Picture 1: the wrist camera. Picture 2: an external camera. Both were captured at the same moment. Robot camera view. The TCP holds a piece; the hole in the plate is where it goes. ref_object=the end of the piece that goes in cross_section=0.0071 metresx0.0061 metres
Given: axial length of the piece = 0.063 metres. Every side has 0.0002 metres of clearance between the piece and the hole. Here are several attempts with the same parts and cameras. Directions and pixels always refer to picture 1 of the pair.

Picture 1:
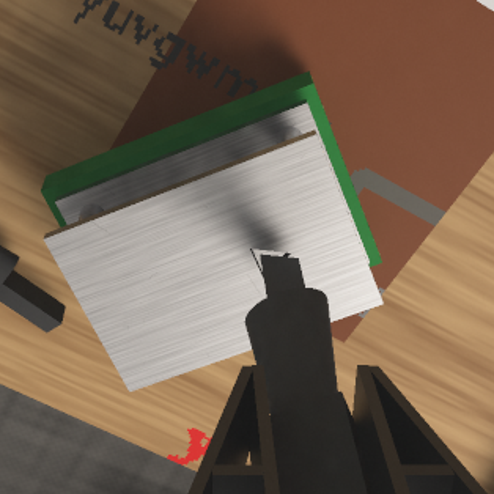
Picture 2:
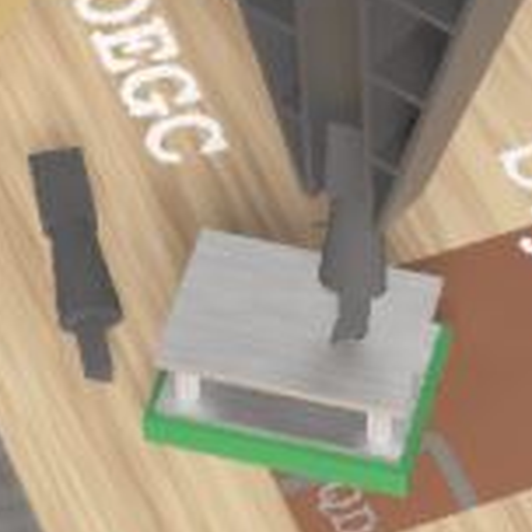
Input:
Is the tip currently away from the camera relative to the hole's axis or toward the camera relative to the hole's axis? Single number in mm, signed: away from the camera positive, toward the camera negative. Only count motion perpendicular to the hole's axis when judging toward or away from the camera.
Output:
-0.1
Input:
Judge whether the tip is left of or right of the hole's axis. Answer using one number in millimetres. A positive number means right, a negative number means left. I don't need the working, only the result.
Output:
1.4
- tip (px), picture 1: [277, 265]
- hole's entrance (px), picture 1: [268, 261]
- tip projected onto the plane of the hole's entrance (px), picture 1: [276, 260]

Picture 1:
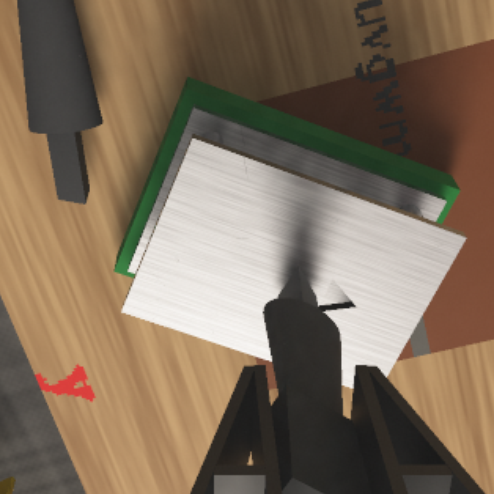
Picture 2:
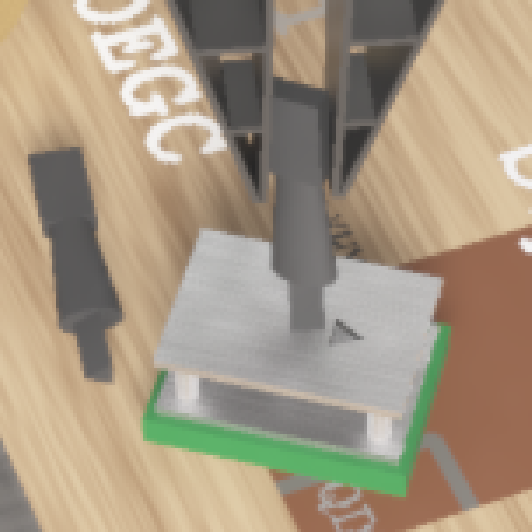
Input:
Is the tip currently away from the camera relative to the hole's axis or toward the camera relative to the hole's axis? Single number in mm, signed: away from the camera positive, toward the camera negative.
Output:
-4.7
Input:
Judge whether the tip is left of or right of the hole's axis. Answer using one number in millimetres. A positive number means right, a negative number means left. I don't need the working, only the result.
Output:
-6.1
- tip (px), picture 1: [297, 285]
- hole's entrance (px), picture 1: [334, 299]
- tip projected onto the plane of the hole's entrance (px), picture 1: [297, 284]

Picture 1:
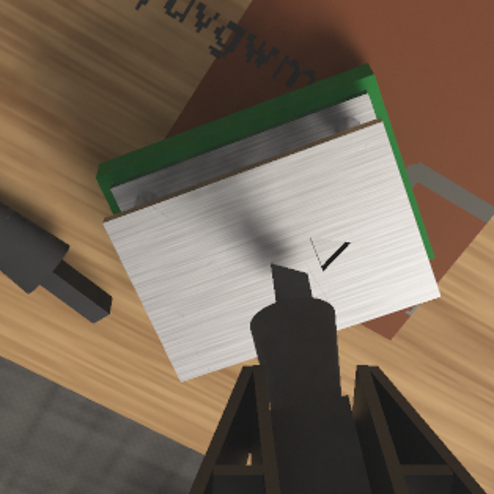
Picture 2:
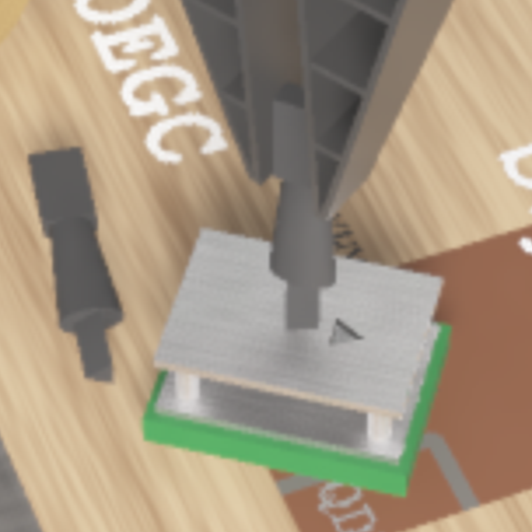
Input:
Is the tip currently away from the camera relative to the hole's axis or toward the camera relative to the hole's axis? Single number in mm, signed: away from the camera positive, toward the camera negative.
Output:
2.4
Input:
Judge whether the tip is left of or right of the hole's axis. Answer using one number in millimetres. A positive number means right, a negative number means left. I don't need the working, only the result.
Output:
-8.5
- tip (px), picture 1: [285, 277]
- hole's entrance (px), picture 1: [327, 250]
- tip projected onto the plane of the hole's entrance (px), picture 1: [284, 271]

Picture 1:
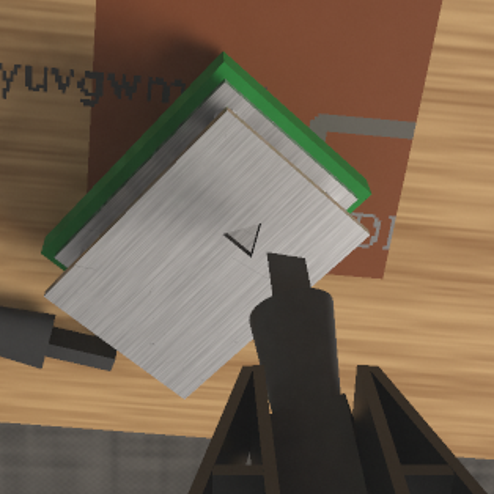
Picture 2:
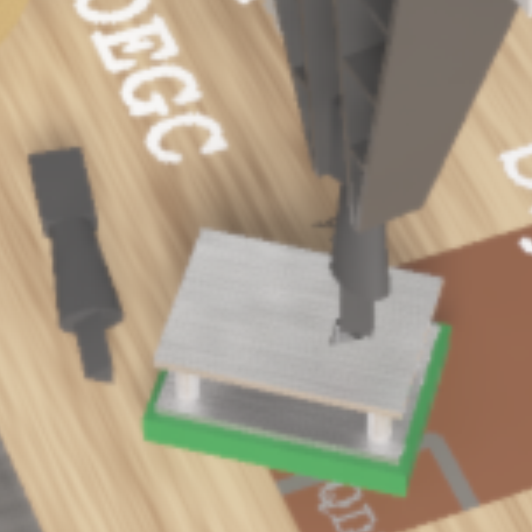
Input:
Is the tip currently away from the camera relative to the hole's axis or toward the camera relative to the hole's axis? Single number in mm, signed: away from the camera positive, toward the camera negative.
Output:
1.2
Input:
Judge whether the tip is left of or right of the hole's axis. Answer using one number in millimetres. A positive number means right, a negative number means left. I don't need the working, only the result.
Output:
6.4
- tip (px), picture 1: [283, 264]
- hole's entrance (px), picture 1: [245, 238]
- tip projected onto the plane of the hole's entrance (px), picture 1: [279, 239]
